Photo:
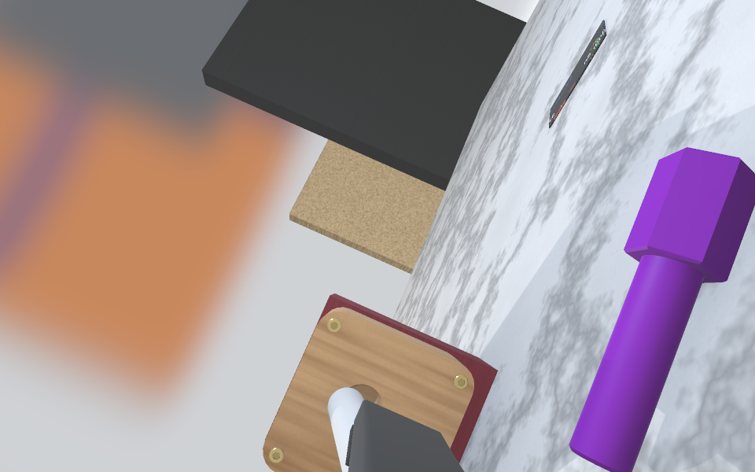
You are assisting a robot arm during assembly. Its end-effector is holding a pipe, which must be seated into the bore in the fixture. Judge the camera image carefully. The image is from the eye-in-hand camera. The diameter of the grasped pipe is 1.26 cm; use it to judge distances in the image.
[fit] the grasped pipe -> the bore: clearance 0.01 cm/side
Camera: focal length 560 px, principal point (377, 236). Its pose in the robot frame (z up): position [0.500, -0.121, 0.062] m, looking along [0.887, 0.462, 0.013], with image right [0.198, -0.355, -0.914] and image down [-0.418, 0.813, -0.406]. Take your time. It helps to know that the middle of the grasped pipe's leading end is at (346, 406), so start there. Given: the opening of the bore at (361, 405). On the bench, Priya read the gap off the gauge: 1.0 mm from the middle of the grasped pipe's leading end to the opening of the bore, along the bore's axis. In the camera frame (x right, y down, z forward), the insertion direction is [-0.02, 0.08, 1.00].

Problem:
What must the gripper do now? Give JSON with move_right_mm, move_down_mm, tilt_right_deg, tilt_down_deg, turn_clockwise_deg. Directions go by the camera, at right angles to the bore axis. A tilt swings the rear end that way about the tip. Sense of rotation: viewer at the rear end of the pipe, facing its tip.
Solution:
{"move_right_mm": 4.9, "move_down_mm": 0.0, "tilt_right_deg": -7, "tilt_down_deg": -2, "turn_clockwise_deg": 0}
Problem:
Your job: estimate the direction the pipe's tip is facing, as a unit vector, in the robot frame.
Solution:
[0.83, 0.55, 0.13]
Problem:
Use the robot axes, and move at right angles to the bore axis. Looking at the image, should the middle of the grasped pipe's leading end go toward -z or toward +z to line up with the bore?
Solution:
-z
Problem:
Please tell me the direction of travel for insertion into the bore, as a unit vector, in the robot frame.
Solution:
[0.85, 0.53, 0.00]
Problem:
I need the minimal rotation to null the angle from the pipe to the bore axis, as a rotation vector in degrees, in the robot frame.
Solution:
[-4, 6, -1]
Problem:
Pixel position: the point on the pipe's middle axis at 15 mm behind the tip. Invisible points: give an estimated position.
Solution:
(350, 418)
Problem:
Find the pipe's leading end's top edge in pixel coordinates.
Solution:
(346, 387)
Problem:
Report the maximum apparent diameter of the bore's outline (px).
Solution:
39 px
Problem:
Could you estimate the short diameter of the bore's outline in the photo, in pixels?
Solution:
38 px
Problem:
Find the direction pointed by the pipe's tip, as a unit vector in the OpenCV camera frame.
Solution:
[-0.15, 0.05, 0.99]
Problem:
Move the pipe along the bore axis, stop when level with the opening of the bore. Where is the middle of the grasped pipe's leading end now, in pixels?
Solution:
(346, 405)
